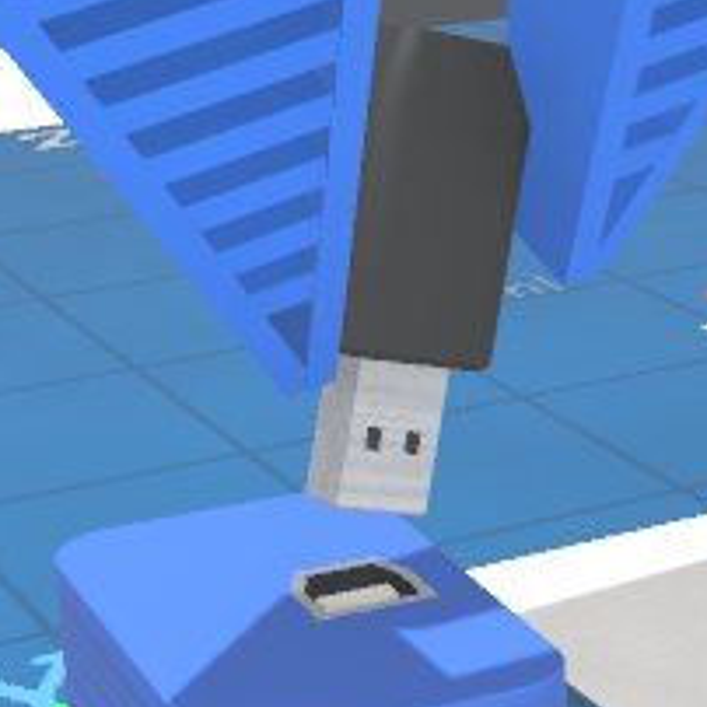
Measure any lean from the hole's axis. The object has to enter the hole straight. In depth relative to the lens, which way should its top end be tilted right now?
Toward the lens
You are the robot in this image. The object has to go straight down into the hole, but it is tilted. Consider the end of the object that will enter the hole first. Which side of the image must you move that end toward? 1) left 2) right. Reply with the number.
2
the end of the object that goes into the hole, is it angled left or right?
left
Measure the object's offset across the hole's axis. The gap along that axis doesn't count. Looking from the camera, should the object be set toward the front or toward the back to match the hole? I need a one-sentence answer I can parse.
It should be set toward the back.
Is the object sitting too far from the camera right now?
No
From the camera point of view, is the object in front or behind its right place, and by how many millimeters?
In front, 4.2 mm
